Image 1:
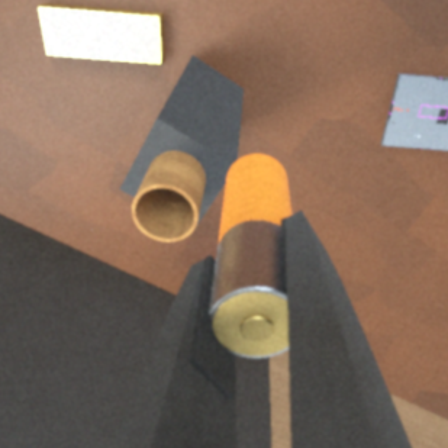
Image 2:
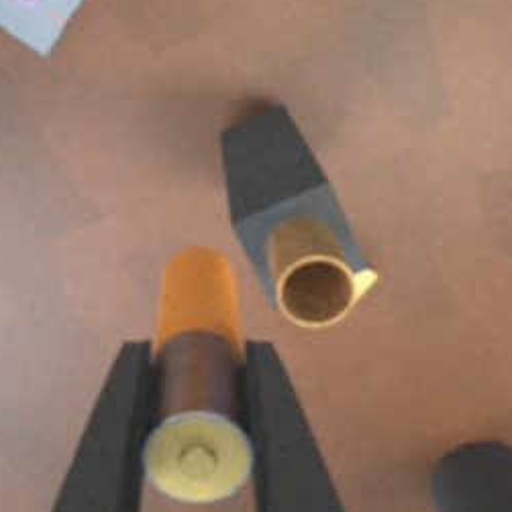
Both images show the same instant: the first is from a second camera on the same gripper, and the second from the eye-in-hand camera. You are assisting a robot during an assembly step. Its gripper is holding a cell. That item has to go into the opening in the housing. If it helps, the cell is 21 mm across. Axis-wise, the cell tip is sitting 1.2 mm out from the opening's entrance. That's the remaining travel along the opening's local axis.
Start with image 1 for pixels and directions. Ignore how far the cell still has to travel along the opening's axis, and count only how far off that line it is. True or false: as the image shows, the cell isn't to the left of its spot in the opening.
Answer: True
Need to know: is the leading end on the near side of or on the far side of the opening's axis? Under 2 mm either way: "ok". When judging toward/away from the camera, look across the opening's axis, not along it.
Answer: Near side
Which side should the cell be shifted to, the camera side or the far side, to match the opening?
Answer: The far side, 20 mm.
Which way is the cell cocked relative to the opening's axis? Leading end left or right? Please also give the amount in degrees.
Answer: 0°
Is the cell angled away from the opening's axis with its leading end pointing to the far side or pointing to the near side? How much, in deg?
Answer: 0°
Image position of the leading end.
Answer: [256, 182]
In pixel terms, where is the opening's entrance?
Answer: [165, 214]
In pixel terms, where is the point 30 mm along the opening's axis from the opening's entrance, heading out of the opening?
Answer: [148, 263]
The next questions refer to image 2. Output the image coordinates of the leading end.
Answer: [197, 277]
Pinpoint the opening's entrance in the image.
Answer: [316, 292]
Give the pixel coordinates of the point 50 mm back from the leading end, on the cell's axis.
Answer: [197, 389]
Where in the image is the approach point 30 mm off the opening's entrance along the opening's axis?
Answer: [338, 352]
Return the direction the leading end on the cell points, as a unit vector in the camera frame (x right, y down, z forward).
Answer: [0.00, -0.29, 0.96]
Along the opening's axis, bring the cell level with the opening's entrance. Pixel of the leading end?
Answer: [197, 275]
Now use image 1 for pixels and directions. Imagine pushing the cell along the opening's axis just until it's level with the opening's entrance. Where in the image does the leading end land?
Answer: [256, 180]
